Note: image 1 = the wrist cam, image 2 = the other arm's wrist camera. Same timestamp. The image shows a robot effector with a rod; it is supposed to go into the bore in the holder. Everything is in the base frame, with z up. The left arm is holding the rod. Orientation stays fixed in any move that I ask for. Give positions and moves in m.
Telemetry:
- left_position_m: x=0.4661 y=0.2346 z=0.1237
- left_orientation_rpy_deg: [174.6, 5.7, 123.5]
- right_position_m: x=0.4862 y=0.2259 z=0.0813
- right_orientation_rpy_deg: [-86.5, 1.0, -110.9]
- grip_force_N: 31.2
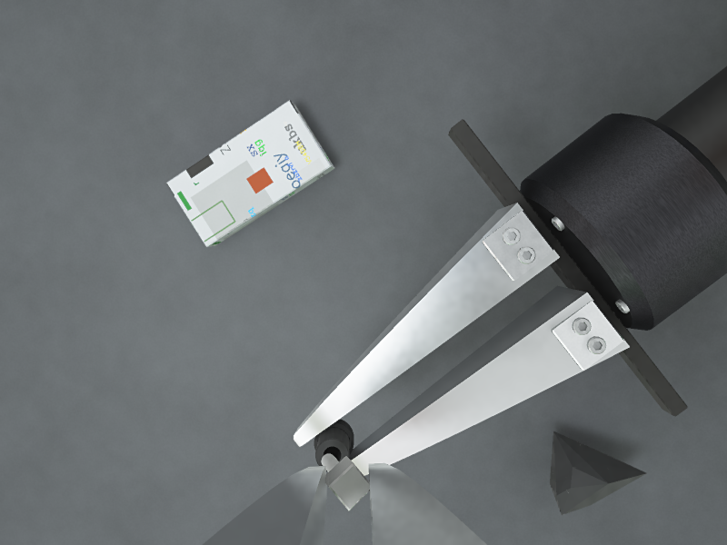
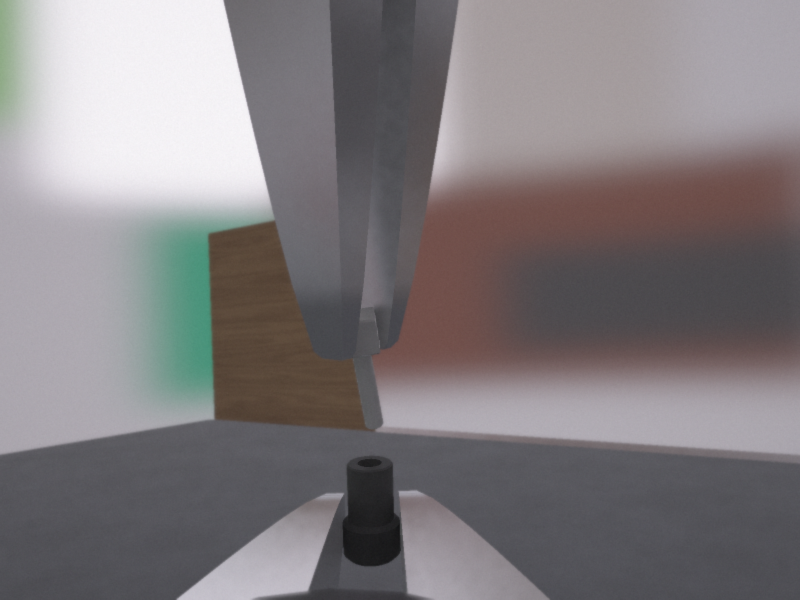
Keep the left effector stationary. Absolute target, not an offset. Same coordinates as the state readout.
x=0.4661 y=0.2346 z=0.1237
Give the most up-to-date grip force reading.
31.2 N
